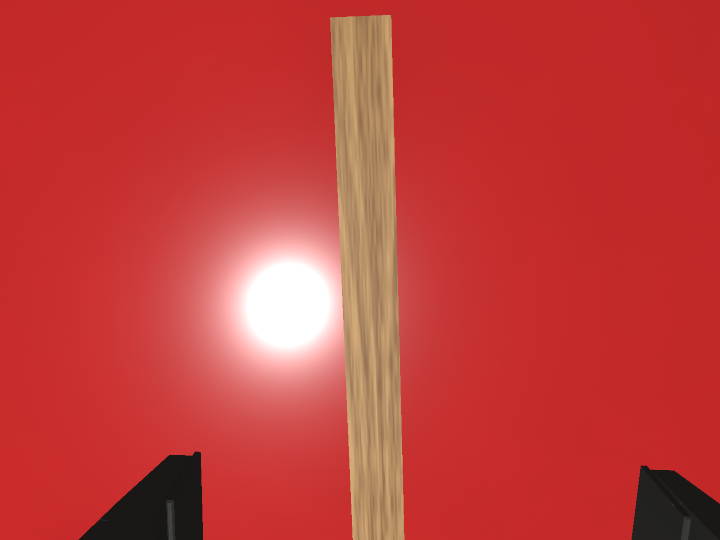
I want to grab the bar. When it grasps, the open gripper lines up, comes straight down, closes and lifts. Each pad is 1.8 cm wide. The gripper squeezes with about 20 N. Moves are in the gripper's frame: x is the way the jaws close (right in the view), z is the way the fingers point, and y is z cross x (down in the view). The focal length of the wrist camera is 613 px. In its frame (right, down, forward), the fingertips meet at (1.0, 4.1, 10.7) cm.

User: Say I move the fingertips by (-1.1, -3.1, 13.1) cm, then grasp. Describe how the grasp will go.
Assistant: The fingers miss it, and close on air.
